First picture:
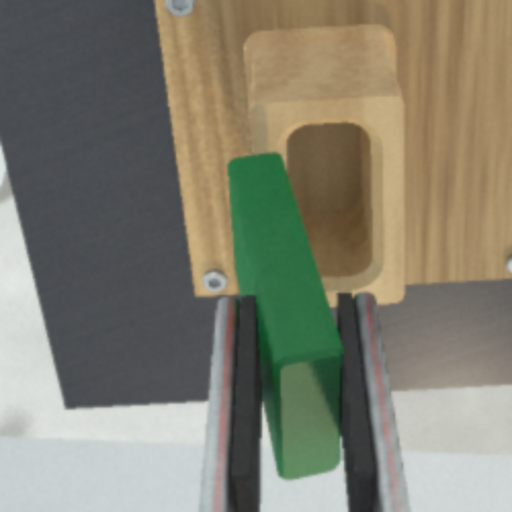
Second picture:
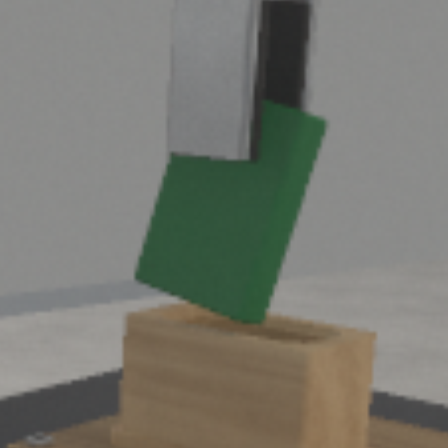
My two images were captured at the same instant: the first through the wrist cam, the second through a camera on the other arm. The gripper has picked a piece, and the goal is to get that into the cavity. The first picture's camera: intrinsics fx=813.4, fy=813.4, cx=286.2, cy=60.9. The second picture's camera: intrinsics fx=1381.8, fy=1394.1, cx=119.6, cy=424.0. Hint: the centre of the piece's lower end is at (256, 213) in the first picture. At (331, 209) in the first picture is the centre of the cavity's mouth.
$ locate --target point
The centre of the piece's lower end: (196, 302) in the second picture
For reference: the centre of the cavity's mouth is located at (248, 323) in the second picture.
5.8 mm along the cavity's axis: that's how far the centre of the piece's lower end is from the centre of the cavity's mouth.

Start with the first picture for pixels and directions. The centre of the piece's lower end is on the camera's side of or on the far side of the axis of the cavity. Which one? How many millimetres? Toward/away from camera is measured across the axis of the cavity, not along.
camera's side, 3.9 mm
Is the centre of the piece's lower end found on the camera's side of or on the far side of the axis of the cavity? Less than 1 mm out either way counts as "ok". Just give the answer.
camera's side
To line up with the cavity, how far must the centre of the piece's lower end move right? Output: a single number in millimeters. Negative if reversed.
14.4
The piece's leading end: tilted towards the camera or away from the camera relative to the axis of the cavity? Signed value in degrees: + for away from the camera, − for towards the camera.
-9
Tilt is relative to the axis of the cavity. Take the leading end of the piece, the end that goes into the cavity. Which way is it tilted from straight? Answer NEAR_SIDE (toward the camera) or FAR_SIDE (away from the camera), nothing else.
NEAR_SIDE
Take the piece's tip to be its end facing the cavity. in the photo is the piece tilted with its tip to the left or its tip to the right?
left
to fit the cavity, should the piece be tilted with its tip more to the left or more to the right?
right
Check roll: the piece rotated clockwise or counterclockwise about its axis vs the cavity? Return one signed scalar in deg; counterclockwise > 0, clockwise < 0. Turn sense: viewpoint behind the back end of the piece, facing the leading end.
-2
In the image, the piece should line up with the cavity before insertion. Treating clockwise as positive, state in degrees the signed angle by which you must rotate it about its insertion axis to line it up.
-2°
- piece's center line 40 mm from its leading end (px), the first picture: (305, 401)
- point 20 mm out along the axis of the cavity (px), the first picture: (338, 277)
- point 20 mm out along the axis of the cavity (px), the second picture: (255, 231)
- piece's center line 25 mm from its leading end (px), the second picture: (232, 187)
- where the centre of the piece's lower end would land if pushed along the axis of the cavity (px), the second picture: (195, 329)
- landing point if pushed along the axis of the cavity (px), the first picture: (257, 196)
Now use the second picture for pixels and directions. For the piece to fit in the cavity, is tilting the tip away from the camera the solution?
Yes
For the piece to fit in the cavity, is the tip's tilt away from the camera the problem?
No
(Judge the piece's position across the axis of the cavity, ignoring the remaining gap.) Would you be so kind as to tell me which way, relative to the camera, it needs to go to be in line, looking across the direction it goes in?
Away from the camera
